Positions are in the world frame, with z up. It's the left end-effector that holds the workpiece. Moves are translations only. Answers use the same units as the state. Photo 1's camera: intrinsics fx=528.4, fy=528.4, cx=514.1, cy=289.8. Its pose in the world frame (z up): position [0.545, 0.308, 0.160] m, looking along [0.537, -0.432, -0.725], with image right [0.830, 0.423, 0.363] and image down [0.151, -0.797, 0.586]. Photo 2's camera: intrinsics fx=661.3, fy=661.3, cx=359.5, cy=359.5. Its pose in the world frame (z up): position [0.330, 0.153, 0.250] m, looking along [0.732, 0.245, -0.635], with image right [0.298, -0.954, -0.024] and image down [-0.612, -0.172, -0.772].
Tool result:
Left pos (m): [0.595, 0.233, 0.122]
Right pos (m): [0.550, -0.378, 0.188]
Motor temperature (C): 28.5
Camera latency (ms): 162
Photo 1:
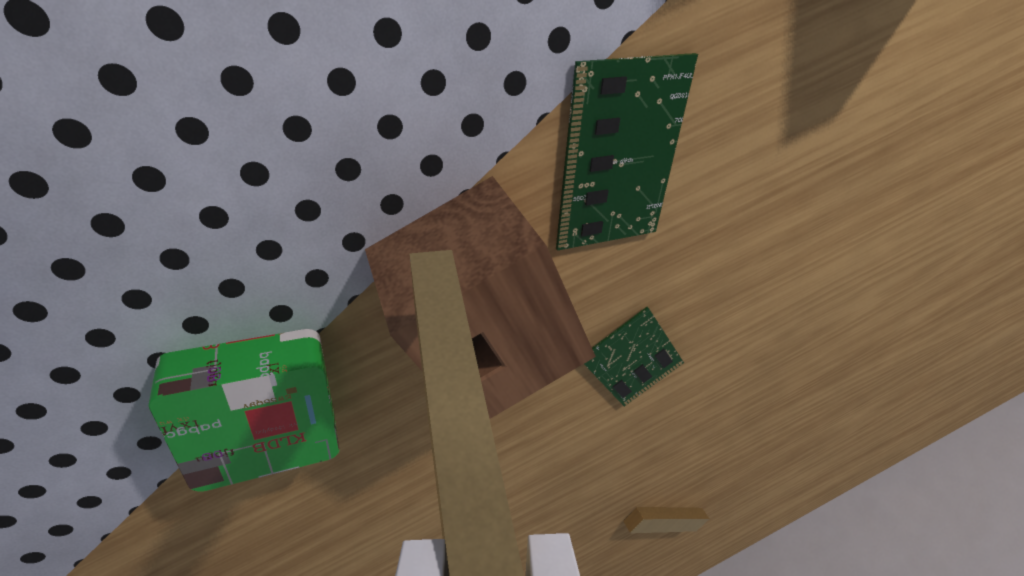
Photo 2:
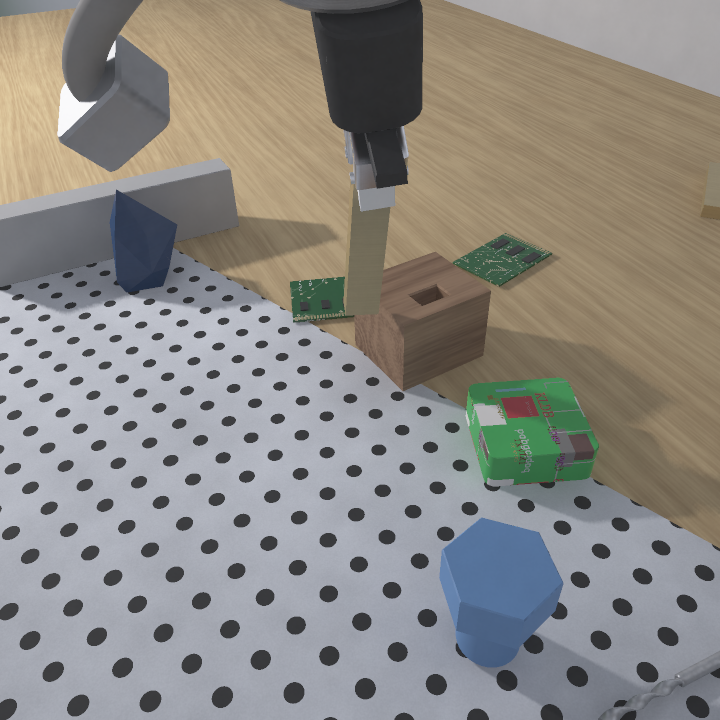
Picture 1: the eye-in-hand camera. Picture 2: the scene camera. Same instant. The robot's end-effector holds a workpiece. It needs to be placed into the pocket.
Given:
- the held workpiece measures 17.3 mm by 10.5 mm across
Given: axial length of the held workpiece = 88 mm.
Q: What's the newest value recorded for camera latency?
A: 162 ms
